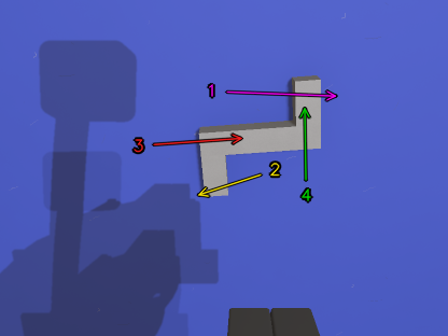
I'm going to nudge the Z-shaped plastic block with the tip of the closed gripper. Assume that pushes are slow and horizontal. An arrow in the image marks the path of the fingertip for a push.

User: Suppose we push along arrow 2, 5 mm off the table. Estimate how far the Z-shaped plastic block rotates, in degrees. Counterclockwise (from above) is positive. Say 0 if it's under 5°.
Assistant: -14
